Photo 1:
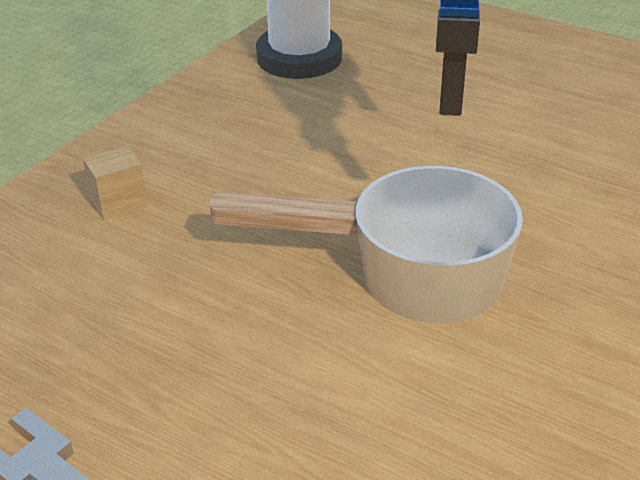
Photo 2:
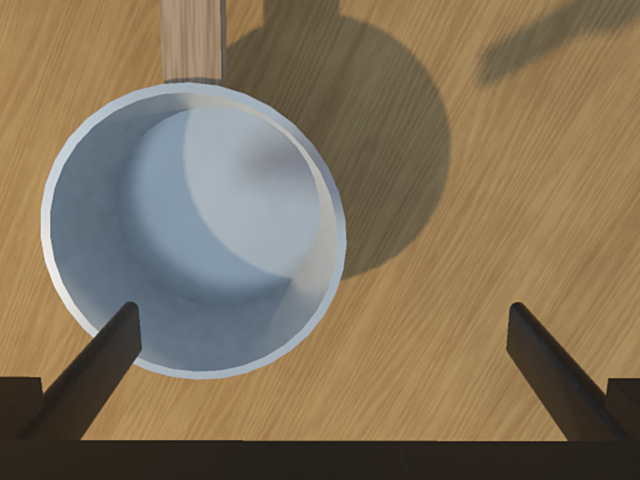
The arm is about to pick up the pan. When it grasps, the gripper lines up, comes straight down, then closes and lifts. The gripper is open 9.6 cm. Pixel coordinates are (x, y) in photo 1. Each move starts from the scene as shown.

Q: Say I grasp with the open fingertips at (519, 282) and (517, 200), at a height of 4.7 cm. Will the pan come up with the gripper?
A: No

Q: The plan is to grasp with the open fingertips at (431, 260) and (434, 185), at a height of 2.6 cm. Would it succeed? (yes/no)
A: yes

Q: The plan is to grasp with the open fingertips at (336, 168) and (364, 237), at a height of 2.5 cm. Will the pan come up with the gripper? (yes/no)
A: no

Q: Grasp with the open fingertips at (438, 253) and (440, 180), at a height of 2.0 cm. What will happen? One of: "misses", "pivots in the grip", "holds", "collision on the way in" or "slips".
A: holds

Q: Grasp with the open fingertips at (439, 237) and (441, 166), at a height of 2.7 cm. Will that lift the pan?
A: Yes.

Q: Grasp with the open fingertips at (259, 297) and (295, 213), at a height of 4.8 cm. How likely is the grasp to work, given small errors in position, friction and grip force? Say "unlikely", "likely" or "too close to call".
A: unlikely
